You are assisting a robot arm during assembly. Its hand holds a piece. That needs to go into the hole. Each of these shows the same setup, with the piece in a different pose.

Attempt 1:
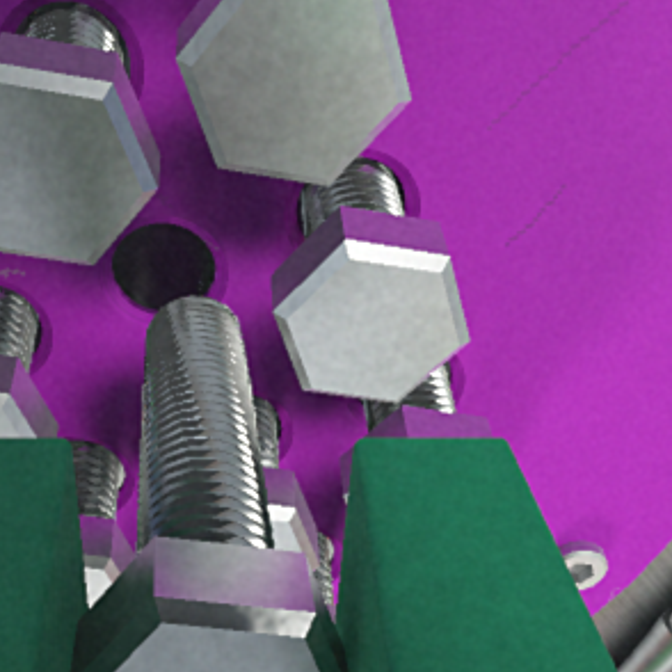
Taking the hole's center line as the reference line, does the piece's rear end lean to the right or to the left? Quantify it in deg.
1° right
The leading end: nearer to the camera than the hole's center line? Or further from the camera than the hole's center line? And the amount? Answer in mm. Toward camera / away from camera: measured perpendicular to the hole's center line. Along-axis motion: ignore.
0.5 mm further
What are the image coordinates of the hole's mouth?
(163, 275)
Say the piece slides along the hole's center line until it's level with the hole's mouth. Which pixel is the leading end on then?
(195, 282)
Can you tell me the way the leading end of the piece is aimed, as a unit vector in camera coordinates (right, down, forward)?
[-0.04, -0.55, 0.83]

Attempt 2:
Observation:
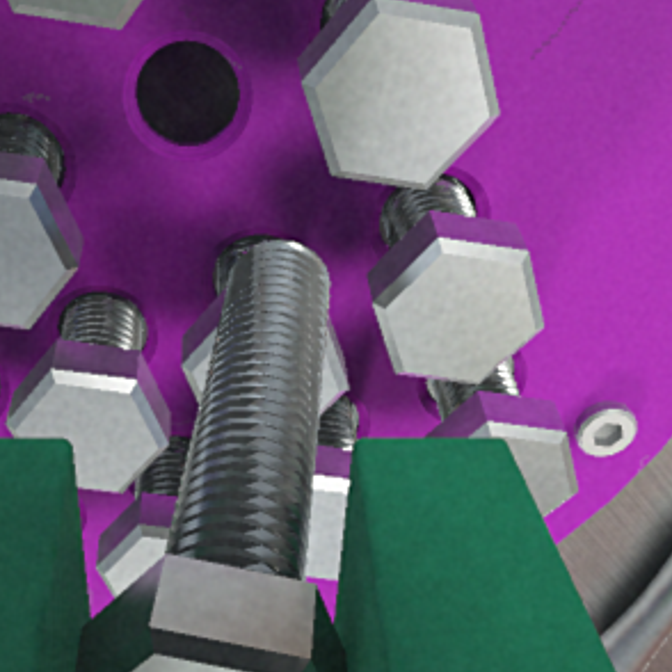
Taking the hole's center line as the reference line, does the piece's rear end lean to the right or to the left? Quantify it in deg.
7° left
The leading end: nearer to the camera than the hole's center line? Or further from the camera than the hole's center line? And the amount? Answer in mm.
7.6 mm further
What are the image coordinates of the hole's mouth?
(187, 98)
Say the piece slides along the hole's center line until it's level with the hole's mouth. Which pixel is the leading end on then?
(270, 181)
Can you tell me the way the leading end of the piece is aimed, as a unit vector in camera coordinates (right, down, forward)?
[0.12, -0.66, 0.74]

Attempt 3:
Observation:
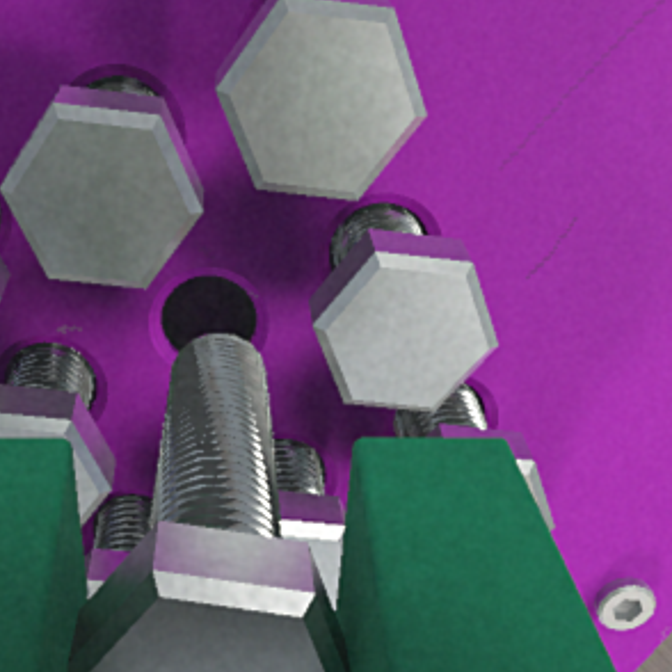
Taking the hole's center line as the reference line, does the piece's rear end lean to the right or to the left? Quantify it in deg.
0°
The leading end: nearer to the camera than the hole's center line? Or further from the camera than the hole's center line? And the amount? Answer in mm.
1.3 mm nearer
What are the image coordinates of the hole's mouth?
(208, 324)
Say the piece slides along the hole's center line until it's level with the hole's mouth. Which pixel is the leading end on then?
(218, 311)
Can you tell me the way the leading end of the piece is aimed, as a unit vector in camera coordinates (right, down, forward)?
[0.01, -0.47, 0.88]

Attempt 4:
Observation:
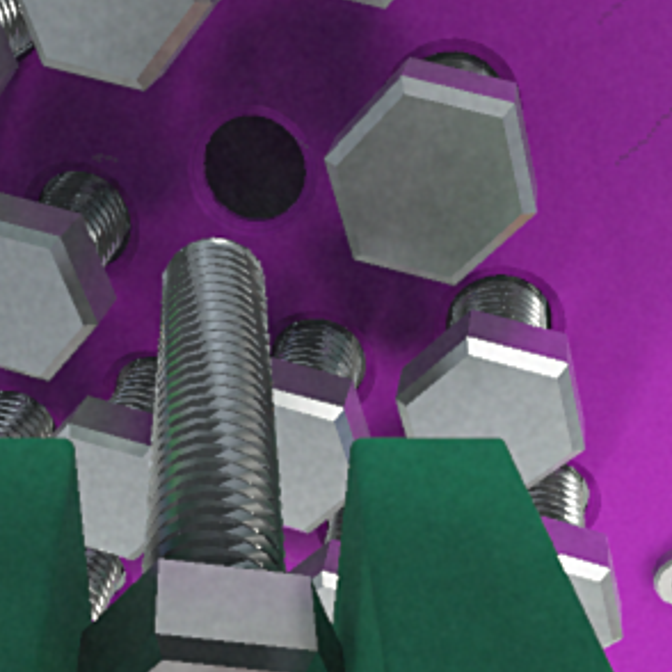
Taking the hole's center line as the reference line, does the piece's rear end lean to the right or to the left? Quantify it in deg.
14° right
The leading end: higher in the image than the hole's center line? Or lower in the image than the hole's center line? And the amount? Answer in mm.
4.3 mm lower
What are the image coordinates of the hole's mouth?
(251, 173)
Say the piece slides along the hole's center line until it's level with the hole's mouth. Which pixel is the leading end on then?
(249, 223)
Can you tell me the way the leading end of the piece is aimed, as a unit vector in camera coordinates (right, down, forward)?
[0.00, -0.67, 0.75]

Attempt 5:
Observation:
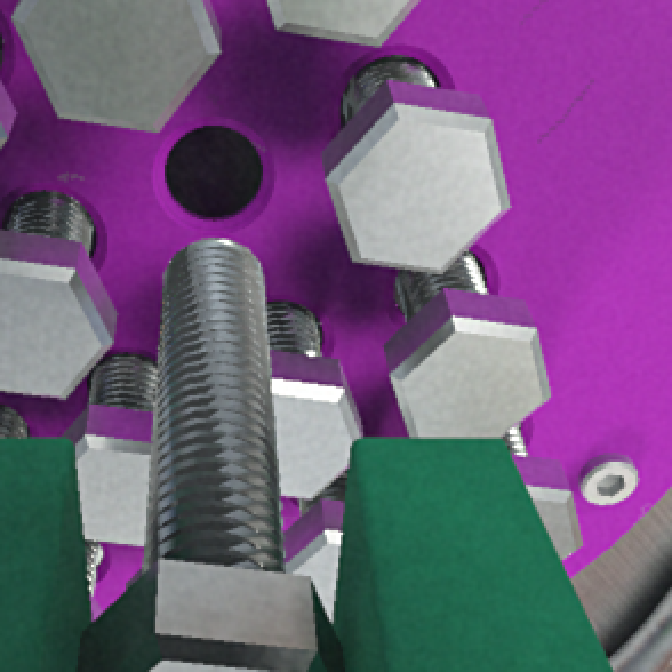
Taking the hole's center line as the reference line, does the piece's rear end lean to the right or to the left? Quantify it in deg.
0°
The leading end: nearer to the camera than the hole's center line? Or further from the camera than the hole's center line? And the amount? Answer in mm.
0.0 mm
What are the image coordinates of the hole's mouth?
(213, 178)
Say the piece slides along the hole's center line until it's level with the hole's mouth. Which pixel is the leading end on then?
(213, 178)
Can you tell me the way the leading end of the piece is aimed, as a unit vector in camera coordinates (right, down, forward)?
[0.00, -0.67, 0.75]
